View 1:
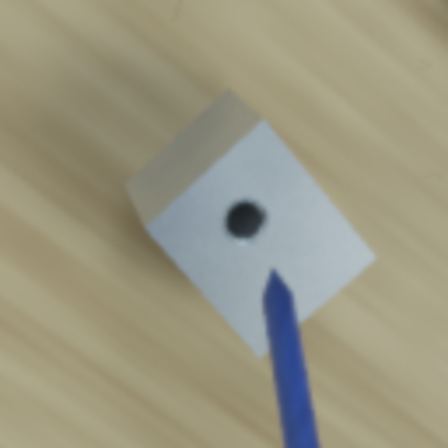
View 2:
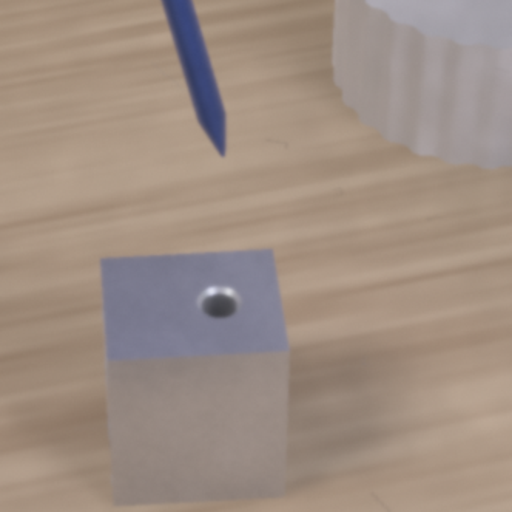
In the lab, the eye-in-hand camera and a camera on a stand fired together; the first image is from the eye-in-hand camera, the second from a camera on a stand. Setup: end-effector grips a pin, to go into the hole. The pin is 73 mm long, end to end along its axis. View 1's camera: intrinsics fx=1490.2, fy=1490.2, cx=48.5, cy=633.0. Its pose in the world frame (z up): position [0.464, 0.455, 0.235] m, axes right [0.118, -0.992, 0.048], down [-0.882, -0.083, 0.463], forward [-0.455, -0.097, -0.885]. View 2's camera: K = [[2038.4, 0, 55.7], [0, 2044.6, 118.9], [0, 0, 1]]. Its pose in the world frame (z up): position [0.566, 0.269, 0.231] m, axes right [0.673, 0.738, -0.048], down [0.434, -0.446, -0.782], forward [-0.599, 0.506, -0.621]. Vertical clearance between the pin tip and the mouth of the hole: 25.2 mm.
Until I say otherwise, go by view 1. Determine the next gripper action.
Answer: Tilt the pin's back end 3° to the right and 22° toward the top of the picture, pivoting on its tip. Shift the pin 1 mm to the right. Then push it straight in.
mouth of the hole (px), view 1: [245, 221]
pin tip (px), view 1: [273, 269]
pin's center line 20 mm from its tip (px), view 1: [291, 380]
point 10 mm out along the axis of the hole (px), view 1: [258, 239]
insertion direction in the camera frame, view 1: [-0.05, -0.46, 0.89]
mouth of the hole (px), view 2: [219, 302]
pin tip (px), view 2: [223, 156]
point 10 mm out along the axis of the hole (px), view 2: [219, 247]
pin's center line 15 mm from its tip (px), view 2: [191, 51]
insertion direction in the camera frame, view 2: [0.05, 0.78, 0.62]
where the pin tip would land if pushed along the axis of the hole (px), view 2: [222, 298]
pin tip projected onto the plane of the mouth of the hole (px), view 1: [238, 222]
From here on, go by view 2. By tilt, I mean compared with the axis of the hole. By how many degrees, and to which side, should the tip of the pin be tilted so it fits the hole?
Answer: 16° to the left
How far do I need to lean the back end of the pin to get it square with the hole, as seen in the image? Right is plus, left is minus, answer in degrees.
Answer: 16°
